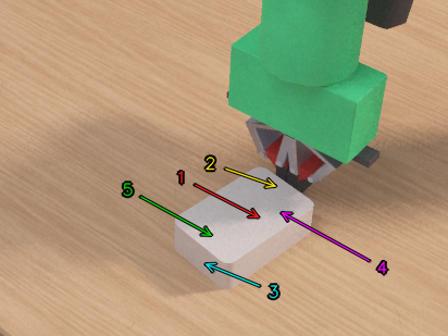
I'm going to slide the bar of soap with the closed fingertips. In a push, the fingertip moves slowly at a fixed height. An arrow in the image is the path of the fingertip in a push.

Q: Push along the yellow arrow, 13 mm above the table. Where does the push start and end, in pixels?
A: From [225, 168] to [275, 186]

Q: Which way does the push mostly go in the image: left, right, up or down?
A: right

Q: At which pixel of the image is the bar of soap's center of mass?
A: [244, 225]

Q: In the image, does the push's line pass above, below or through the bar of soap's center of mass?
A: Above it

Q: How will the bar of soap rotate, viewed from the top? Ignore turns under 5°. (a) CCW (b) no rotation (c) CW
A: c
